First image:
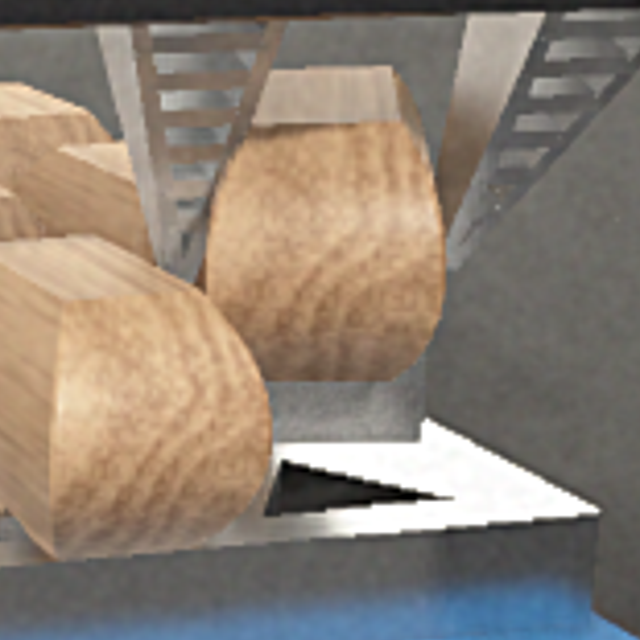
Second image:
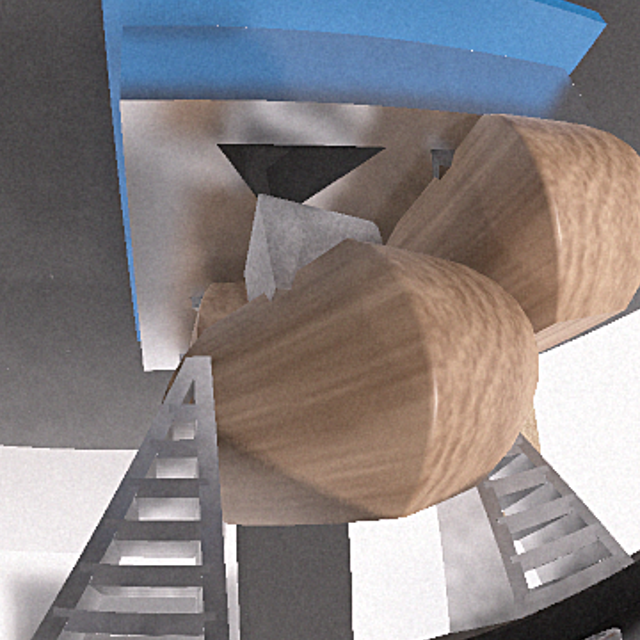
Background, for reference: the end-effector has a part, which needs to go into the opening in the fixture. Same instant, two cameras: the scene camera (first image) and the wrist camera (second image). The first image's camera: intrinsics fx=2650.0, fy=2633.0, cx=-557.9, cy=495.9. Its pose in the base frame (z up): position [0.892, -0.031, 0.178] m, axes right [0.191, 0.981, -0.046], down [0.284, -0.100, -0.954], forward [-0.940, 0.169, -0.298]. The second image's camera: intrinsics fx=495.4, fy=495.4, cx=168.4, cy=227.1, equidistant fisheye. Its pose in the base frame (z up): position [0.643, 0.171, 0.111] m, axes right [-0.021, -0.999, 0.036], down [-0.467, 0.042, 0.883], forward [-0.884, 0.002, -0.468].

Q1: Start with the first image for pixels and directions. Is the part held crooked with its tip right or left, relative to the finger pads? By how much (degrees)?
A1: 5° right
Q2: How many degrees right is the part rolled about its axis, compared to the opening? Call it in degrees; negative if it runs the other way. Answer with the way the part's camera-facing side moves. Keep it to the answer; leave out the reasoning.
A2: -25
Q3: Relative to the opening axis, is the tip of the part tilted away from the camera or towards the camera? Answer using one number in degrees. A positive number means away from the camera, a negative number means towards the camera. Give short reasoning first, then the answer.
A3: If it were straight, the part would be seen about 74° from end-on
It's seen about 72° from end-on
Its back end leans 74 - 72 = 2° towards the camera, so its tip points away from the camera
=> 2
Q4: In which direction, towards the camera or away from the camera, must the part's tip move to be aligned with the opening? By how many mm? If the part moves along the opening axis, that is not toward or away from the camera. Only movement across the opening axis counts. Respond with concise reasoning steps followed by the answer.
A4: The first image: tip at [316, 427], opening at [334, 490]
The second image: tip at [293, 230], opening at [294, 174]
Let g be the gap along the axis, d the offset away from the first image's camera, and s the offset to the right in the first image
s ≈ -2.8 mm
In the first image it looks 8.7 mm out along the axis: 0.96 g + 0.3 d = 8.7
In the second image it looks -1.9 mm across the axis (right is positive): -0.73 d - 0.68 s = -1.9
Solving: g = 7.4 mm, d = 5.2 mm
=> 5.2 mm towards
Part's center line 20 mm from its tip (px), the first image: [320, 287]
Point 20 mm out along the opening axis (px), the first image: [342, 349]
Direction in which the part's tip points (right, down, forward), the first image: [0.09, 0.94, 0.33]
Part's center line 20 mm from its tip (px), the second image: [316, 342]
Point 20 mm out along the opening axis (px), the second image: [314, 285]
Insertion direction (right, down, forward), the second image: [-0.04, -0.88, 0.47]
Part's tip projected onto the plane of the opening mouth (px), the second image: [287, 192]
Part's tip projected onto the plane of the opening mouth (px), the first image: [314, 478]
